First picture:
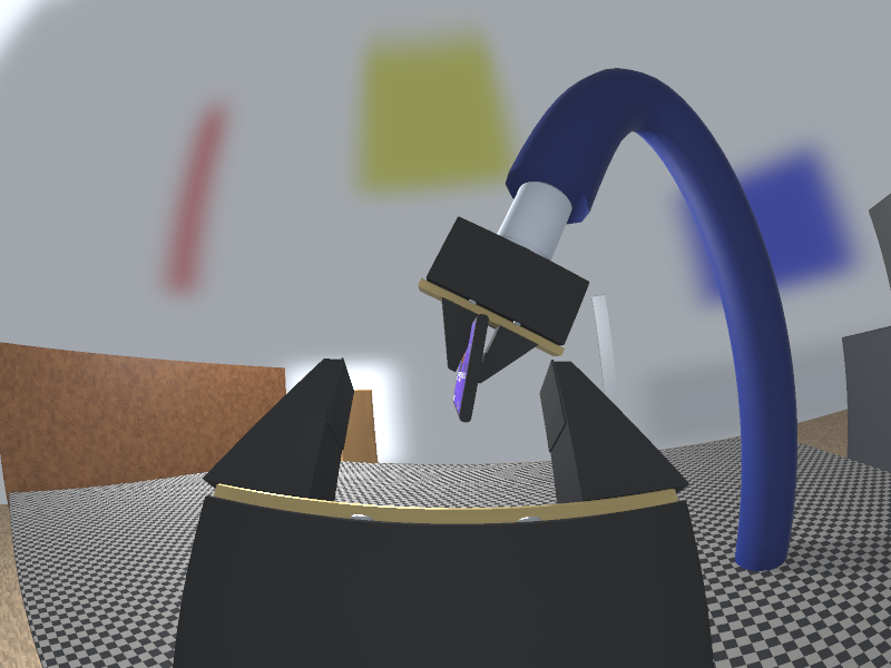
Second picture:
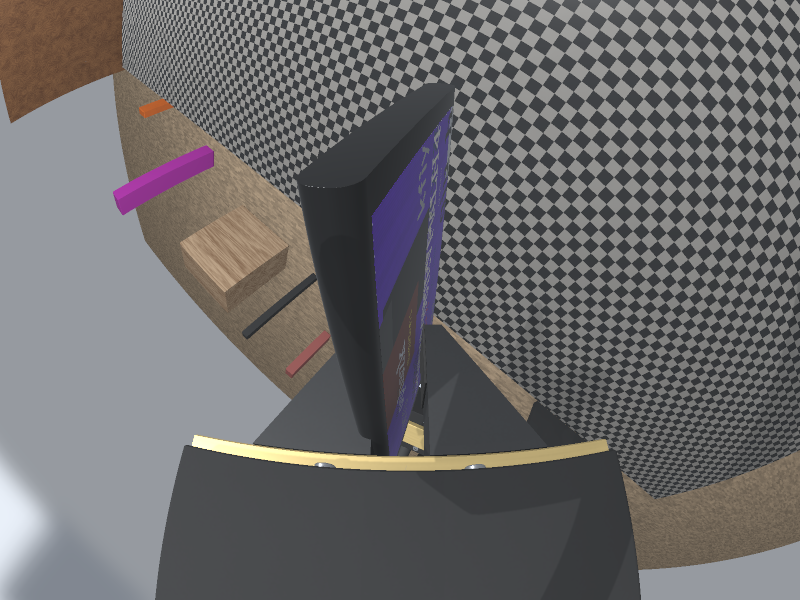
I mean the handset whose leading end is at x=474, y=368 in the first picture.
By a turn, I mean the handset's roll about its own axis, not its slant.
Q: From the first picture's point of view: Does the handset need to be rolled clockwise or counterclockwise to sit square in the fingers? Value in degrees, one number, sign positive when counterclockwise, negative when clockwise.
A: -16
